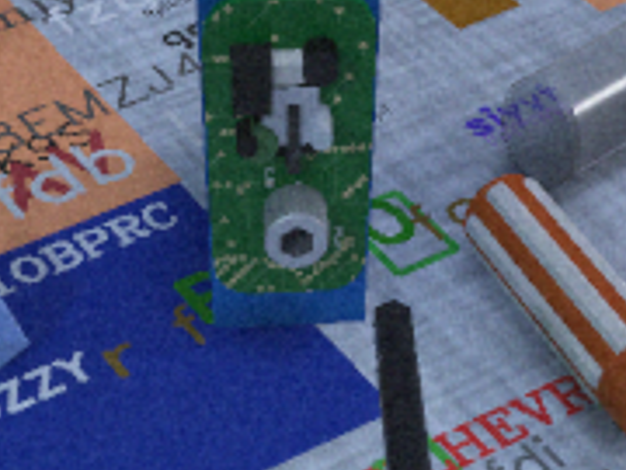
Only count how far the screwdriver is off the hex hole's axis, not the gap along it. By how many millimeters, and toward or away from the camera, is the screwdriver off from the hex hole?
12.1 mm toward the camera.

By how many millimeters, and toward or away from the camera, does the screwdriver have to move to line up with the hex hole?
12.1 mm away from the camera.

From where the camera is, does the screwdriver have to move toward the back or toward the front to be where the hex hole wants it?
back

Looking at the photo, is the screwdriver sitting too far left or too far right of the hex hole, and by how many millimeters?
Too far right, 12.0 mm

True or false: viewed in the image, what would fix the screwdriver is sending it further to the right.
False

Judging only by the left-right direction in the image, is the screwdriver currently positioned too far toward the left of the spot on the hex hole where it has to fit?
No
